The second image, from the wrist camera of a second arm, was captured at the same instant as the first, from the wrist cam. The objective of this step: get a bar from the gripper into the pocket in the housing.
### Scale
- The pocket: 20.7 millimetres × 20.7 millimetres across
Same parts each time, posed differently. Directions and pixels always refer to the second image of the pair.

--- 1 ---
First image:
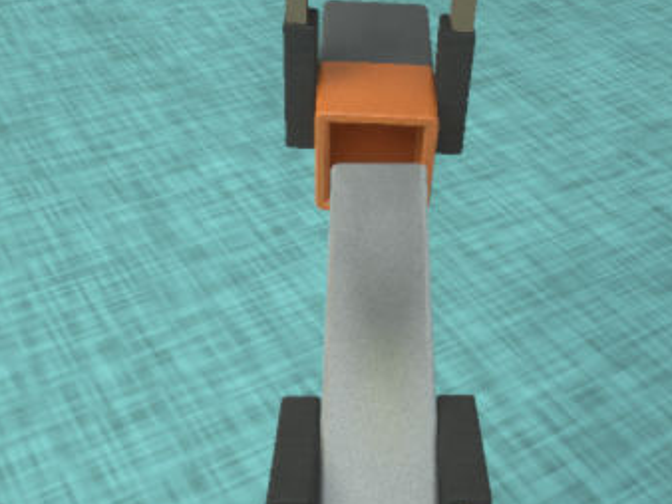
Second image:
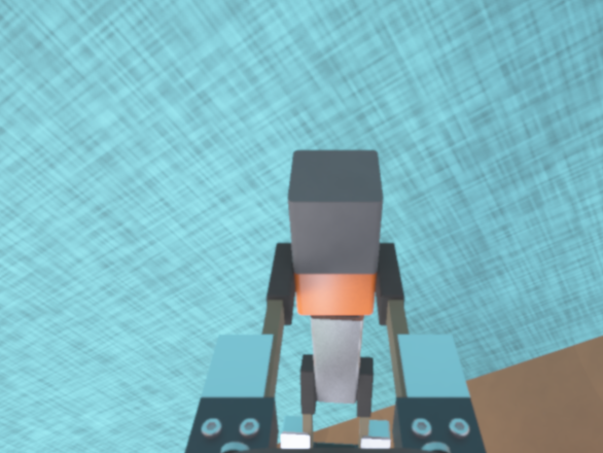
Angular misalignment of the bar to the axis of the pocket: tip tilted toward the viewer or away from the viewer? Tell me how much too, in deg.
7° toward

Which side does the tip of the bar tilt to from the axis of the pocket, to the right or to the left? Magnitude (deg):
0°

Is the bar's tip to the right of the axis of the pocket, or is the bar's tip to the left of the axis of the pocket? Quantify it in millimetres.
1.0 mm right

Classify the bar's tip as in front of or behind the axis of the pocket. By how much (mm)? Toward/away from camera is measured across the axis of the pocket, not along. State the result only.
2.1 mm behind

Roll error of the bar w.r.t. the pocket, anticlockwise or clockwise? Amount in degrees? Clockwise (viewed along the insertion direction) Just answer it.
3° anticlockwise

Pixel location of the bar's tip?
(338, 297)

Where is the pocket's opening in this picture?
(335, 286)

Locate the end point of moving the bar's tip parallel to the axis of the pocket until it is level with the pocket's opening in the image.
(338, 282)

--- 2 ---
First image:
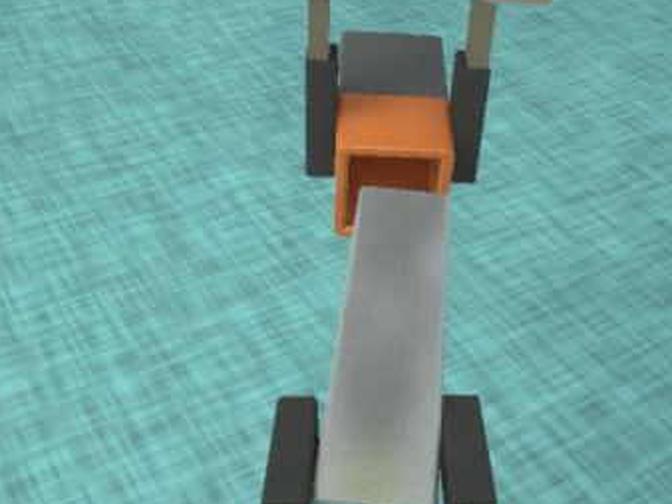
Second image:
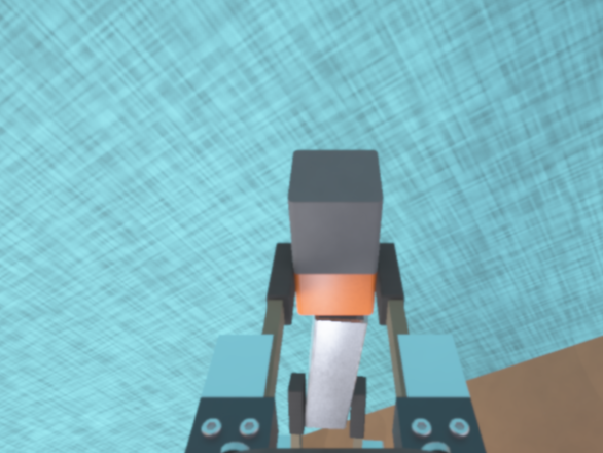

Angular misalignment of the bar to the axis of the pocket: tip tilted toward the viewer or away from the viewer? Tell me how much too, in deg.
1° away

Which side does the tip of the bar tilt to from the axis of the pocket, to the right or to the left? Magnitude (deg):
5° right

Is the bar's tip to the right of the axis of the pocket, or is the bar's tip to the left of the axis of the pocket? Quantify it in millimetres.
2.2 mm right

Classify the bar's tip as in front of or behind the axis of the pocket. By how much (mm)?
0.8 mm behind

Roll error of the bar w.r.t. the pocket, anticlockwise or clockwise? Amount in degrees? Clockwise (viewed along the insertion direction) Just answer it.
0°

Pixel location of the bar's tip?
(341, 301)

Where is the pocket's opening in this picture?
(335, 286)

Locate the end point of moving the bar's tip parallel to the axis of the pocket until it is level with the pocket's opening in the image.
(341, 284)

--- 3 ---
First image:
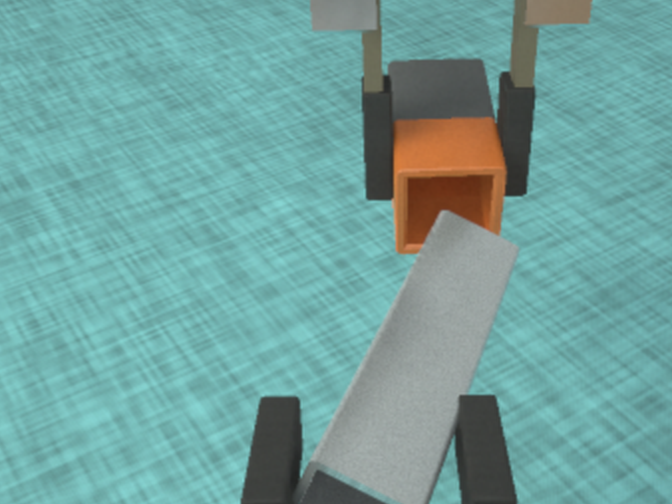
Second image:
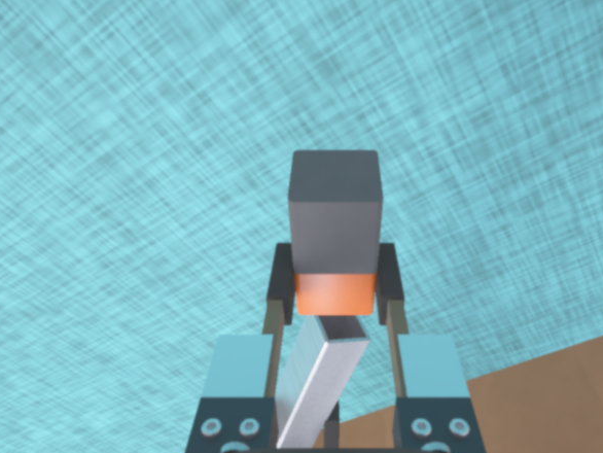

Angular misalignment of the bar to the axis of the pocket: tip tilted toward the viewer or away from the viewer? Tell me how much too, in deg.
9° away

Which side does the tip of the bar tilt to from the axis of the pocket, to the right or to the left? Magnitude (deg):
19° right

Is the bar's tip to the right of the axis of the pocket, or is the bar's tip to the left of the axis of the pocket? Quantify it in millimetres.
1.9 mm right

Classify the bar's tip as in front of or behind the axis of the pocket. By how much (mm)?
1.5 mm in front

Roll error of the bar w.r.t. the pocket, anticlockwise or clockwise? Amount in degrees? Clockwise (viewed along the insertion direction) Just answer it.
20° clockwise

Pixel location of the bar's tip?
(340, 322)

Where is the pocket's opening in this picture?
(335, 286)

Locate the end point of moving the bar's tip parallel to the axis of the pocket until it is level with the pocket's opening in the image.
(340, 289)

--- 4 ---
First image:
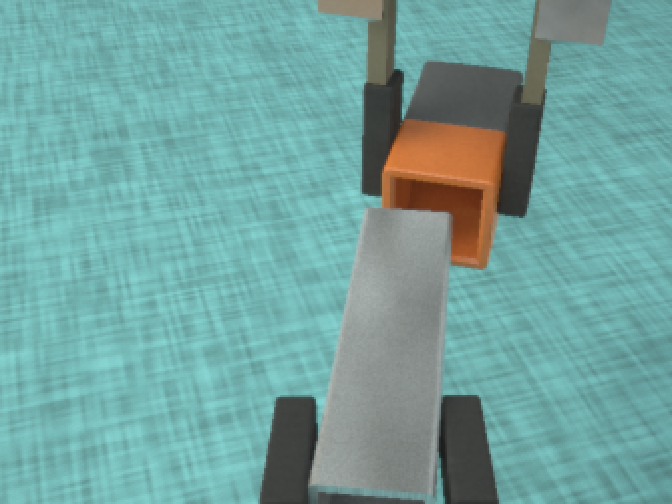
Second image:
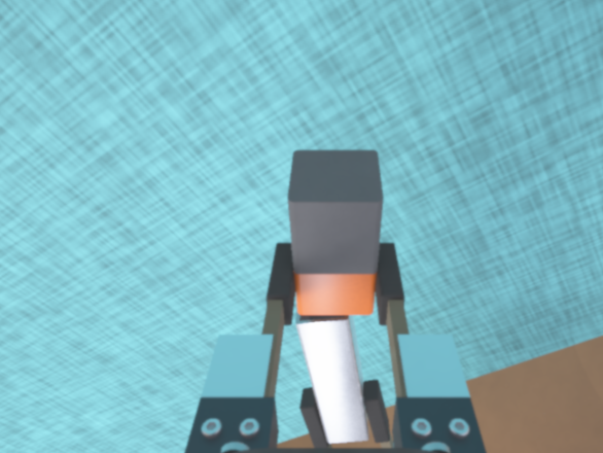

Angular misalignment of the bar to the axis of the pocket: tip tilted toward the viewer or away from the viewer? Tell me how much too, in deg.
6° away

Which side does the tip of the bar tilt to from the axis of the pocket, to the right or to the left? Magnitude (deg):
8° left

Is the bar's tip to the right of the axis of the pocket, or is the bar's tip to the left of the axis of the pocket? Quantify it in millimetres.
4.9 mm left

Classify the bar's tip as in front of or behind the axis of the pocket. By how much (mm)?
0.8 mm behind

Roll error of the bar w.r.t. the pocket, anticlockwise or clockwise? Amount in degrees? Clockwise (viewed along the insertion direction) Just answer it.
0°

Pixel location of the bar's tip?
(322, 302)

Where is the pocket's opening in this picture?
(335, 286)

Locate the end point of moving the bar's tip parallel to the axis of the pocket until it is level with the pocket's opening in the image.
(322, 285)
